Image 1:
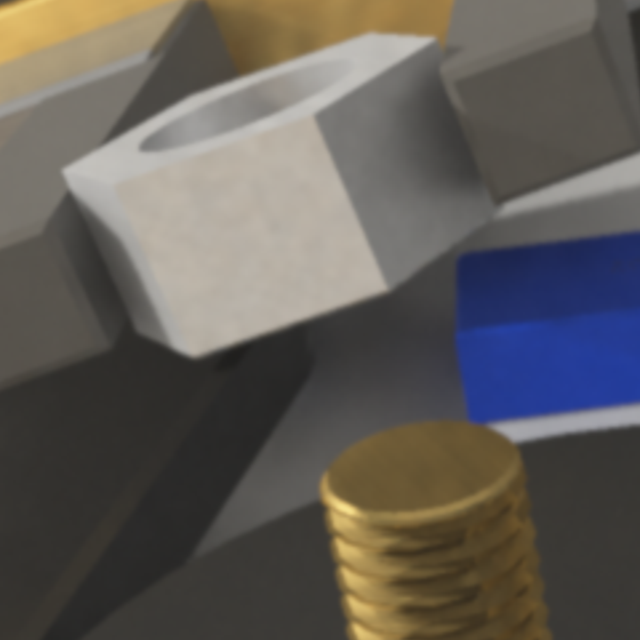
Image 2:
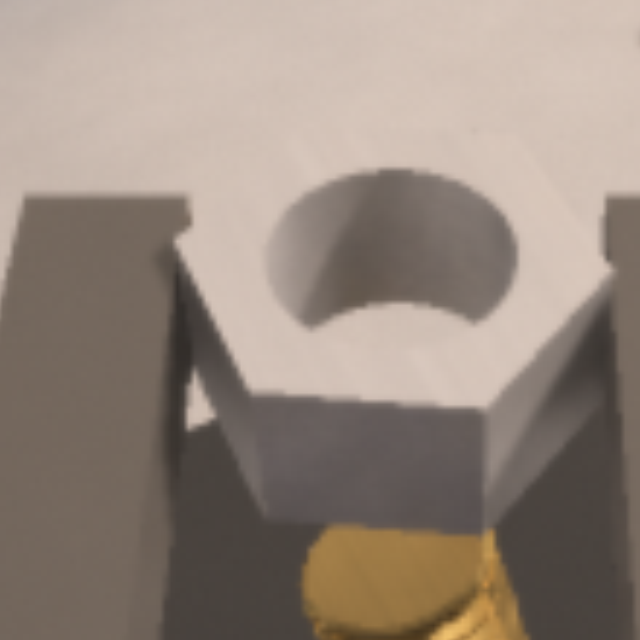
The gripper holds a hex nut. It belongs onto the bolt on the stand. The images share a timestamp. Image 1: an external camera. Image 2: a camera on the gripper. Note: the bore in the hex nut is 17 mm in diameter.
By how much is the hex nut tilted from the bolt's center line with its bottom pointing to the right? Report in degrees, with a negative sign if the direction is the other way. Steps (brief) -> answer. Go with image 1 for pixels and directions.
Bottom at (321, 272)
10 mm back along its center line: (268, 149)
If it were straight, that would be at (298, 148)
The difference has a component of 30.5 px to the left
At about 13.96 px/mm, that's 30.5 / 13.96 = 2.2 mm
Its upper end leans asin(2.2 / 10) = 13° that way, so its bottom points to the right
=> 13

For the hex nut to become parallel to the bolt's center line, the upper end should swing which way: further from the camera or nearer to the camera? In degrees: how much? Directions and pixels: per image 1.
nearer, 10°

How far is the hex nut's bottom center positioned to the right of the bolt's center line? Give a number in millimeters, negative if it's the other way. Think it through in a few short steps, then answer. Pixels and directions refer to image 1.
Bottom at (321, 272), bolt at (420, 465)
Gap along the axis ≈ 17.0 mm
Pushed straight on, it lands at (359, 470)
Its miss has a component of 61.0 px to the left
Scale that way ≈ 13.12 px/mm
Offset = 61.0 / 13.12 = 4.6 mm
=> -4.6

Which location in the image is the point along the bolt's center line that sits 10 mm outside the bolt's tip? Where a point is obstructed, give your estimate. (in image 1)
(400, 350)

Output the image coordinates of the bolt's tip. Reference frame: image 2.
(394, 558)

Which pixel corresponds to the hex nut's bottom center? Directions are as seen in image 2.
(396, 389)

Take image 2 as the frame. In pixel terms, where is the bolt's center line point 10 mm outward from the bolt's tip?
(359, 466)

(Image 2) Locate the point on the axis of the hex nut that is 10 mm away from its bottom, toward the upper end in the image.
(392, 292)

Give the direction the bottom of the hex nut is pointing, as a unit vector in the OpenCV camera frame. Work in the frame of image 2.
[0.00, 0.73, 0.68]

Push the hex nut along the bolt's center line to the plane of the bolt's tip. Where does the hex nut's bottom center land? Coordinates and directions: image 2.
(452, 553)
